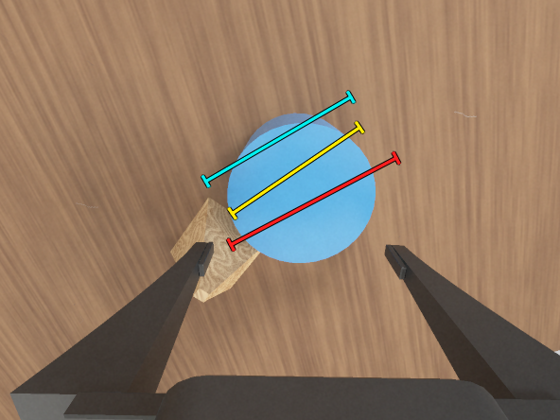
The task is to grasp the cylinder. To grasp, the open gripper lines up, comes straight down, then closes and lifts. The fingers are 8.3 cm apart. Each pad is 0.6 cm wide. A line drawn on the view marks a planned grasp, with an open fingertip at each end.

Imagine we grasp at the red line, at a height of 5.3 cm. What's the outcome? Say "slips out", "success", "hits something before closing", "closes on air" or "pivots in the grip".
closes on air
